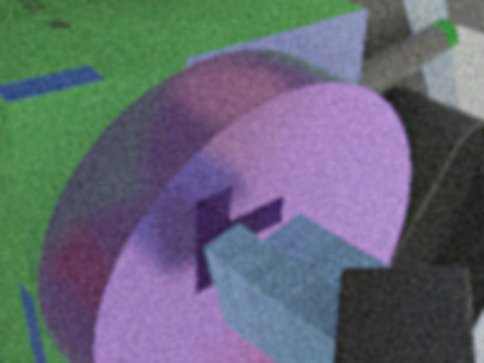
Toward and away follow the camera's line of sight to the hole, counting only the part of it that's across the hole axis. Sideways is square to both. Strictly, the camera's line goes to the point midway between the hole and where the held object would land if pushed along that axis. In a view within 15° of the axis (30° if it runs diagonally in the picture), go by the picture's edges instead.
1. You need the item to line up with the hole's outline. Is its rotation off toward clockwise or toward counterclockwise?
It's off toward counterclockwise.
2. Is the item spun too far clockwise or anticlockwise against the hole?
anticlockwise
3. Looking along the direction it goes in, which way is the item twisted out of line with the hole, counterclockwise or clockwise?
It's twisted 13° counterclockwise out of line.
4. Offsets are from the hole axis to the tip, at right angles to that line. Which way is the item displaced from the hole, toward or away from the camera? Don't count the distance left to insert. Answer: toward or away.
toward
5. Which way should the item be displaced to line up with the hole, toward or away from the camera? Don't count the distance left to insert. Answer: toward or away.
away
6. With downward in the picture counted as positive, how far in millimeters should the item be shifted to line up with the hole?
-2.3 mm
